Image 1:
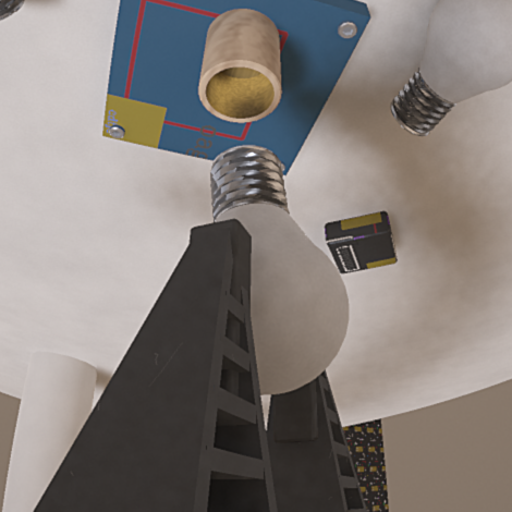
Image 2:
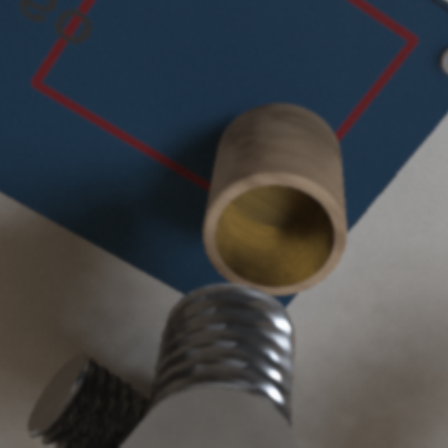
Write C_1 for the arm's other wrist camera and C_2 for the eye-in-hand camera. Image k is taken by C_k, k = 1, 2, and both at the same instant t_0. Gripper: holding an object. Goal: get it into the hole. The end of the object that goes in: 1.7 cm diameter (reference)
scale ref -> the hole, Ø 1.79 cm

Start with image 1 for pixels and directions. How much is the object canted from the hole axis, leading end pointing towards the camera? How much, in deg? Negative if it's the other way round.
-1
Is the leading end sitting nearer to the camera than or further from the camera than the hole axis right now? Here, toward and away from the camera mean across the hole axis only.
further
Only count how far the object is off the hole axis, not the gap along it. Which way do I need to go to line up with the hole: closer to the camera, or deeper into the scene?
Closer to the camera.
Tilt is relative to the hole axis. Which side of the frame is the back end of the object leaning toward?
Right
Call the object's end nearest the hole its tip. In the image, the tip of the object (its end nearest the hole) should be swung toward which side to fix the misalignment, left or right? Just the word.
right
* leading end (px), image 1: x=245, y=167
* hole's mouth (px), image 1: x=239, y=93
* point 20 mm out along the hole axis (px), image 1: x=236, y=151
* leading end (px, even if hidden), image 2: x=230, y=329
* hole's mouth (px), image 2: x=275, y=237
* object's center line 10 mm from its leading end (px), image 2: x=222, y=391
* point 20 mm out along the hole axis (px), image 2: x=270, y=323
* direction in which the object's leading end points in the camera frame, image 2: [-0.01, -0.47, 0.88]
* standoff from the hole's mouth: 20.8 mm
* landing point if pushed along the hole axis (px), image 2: x=240, y=239
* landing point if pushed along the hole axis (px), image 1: x=247, y=107
